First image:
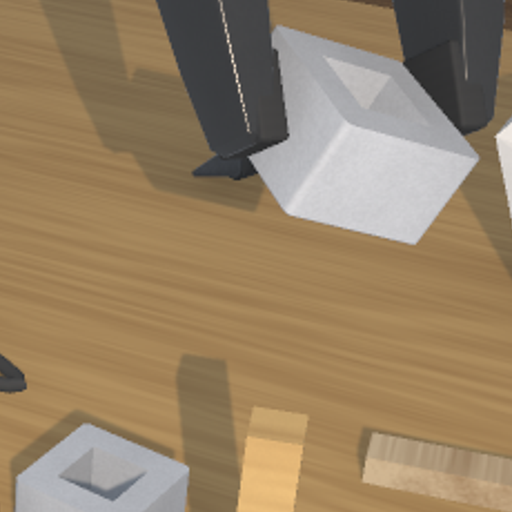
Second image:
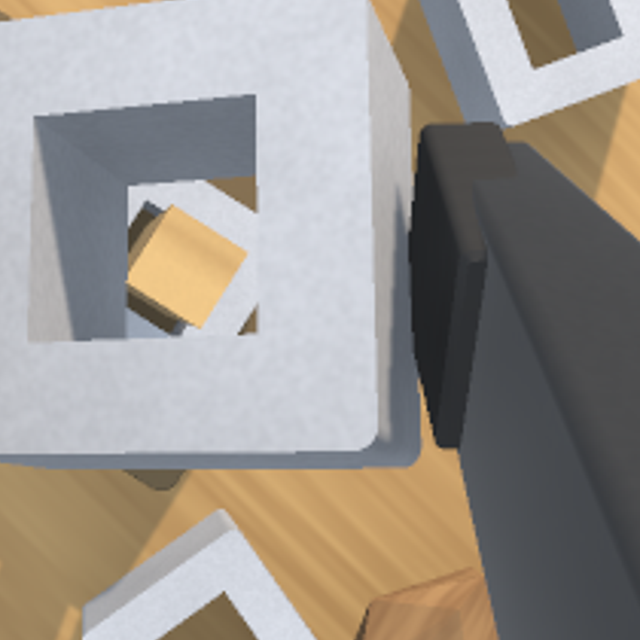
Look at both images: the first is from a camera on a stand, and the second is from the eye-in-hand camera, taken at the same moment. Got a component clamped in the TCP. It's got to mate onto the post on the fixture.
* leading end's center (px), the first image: x=316, y=178
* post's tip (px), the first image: x=278, y=425
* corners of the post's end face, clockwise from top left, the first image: x=253, y=406, x=308, y=415, x=303, y=445, x=246, y=436
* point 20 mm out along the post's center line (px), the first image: x=290, y=341
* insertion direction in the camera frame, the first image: [-0.01, 0.84, 0.54]
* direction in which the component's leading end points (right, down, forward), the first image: [-0.41, 0.73, 0.55]
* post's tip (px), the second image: x=186, y=266
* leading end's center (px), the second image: x=221, y=274
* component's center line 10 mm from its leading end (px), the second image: x=184, y=249
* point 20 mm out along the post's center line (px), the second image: x=200, y=264
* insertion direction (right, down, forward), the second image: [-0.03, 0.03, 1.00]
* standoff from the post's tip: 54 mm
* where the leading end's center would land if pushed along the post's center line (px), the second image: x=174, y=276
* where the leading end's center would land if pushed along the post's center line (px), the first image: x=281, y=421

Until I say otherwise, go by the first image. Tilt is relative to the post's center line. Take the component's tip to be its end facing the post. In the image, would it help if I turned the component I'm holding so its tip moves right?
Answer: Yes

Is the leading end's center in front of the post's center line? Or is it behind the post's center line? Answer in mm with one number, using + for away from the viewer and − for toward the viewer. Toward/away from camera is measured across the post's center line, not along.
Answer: 2

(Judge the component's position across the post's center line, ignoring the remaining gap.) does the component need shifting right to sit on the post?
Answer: no

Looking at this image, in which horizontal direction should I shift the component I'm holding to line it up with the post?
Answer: To the left.

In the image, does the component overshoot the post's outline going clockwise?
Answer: No.

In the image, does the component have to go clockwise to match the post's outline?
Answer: Yes.

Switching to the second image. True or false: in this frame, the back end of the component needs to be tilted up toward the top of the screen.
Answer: False

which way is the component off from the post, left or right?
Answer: left
